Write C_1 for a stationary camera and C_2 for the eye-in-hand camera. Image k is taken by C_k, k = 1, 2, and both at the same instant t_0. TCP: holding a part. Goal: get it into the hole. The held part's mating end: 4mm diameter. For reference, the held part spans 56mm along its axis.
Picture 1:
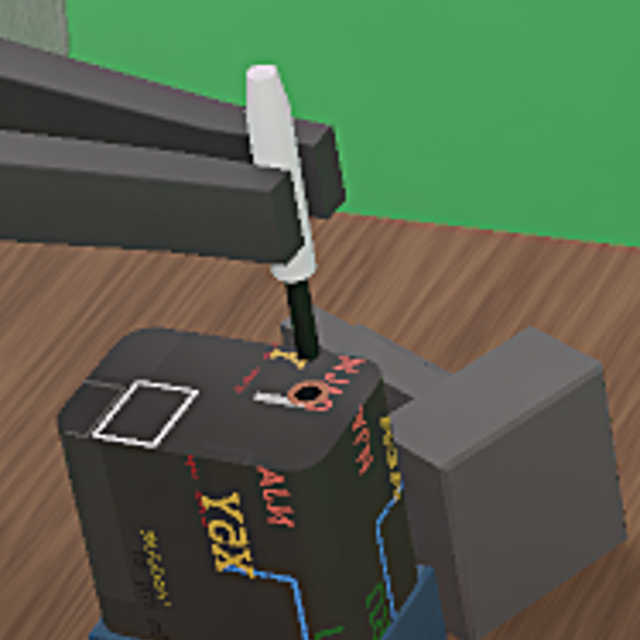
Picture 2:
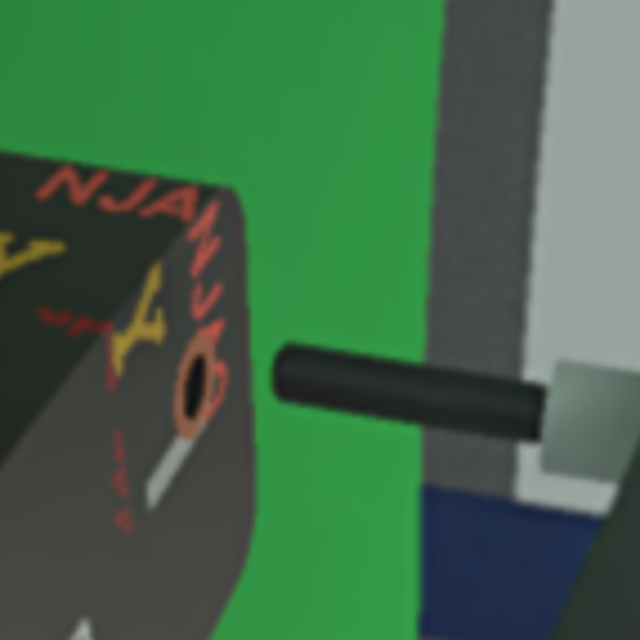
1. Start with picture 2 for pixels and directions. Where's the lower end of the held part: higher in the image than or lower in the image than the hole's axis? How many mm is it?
Higher, 2 mm

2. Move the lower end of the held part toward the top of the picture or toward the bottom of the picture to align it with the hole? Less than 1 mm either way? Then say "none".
Down

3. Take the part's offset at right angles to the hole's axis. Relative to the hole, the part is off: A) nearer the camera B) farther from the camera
A

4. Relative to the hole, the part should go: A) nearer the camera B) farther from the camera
B

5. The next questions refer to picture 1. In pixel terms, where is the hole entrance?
(308, 393)

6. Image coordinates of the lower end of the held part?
(309, 356)

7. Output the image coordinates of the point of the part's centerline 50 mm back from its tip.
(267, 105)

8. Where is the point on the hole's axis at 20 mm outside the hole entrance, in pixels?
(289, 294)

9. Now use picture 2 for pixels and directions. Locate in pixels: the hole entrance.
(194, 386)

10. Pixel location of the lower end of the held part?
(276, 370)

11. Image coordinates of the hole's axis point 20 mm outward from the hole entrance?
(488, 439)

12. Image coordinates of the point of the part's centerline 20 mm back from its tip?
(582, 421)

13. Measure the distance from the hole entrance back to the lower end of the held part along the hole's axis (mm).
6 mm

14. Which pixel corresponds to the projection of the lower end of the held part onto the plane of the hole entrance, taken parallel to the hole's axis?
(192, 355)

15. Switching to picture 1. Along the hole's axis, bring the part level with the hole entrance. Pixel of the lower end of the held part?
(314, 385)

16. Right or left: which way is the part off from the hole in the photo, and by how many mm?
Right, 1 mm

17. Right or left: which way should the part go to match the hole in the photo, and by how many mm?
Left, 1 mm
